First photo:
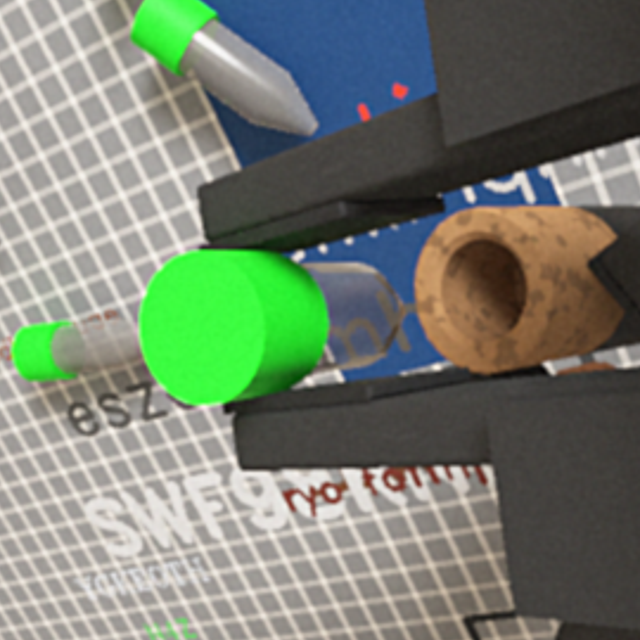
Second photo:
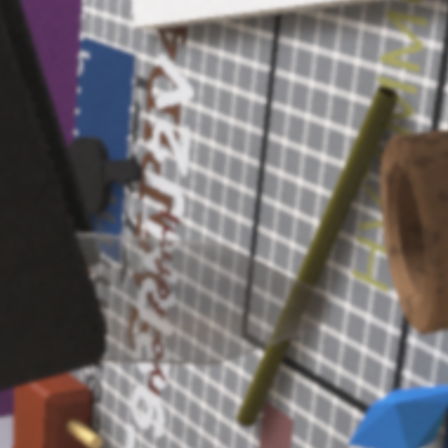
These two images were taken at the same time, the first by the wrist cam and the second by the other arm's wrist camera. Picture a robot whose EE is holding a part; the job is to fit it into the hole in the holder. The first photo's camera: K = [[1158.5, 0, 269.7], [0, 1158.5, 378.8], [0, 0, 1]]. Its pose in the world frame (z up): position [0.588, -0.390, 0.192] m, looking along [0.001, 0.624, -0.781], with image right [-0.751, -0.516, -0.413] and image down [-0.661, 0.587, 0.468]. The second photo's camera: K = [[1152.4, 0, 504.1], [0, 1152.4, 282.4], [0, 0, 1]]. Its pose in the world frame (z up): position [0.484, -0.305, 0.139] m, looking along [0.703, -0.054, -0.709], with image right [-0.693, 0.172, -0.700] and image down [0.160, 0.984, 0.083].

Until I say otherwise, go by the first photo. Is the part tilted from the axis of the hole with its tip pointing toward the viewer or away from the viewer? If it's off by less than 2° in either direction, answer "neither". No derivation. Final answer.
Away
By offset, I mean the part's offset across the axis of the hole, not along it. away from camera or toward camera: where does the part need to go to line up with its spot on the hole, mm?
toward camera, 6.6 mm
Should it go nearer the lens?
Yes
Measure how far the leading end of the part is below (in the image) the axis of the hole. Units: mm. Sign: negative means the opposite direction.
1.5
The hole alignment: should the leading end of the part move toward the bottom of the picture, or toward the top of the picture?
Up
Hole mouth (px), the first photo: (478, 291)
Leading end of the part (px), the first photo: (394, 311)
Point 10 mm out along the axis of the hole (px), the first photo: (430, 296)
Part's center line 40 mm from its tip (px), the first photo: (211, 327)
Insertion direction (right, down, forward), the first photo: [0.71, -0.11, 0.69]
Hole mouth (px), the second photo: (404, 236)
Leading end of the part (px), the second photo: (325, 309)
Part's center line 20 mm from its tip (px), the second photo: (126, 299)
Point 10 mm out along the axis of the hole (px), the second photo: (311, 249)
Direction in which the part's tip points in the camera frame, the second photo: [0.92, 0.06, 0.40]
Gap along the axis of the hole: 9.2 mm
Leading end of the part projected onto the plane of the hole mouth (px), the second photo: (409, 296)
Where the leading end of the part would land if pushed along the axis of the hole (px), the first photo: (438, 306)
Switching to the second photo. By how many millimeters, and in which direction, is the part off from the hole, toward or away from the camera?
1.9 mm away from the camera
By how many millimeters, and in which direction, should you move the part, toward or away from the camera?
1.9 mm toward the camera
